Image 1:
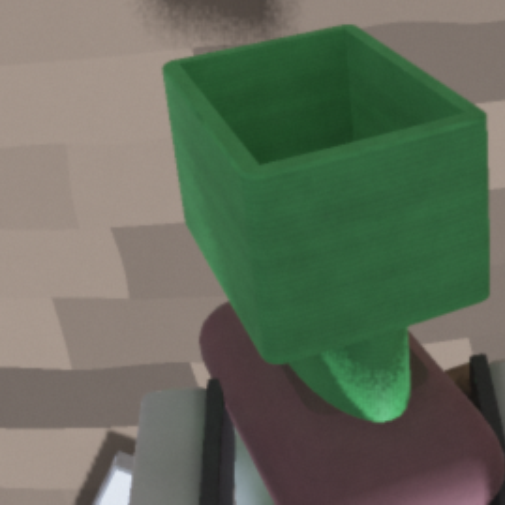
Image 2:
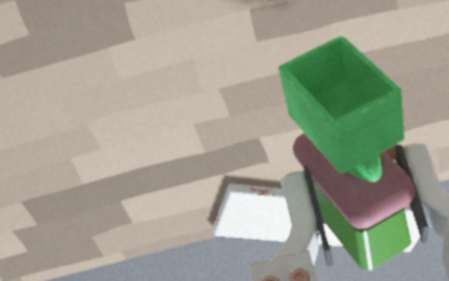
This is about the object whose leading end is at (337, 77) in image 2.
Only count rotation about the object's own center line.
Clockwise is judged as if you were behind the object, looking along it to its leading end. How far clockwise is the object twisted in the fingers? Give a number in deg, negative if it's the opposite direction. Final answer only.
19

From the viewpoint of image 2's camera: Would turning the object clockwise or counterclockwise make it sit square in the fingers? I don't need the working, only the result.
clockwise

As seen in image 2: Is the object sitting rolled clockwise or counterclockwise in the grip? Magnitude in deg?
counterclockwise, 19 degrees

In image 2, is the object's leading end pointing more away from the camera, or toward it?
toward

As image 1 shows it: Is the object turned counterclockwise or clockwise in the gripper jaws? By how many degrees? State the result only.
counterclockwise, 19 degrees
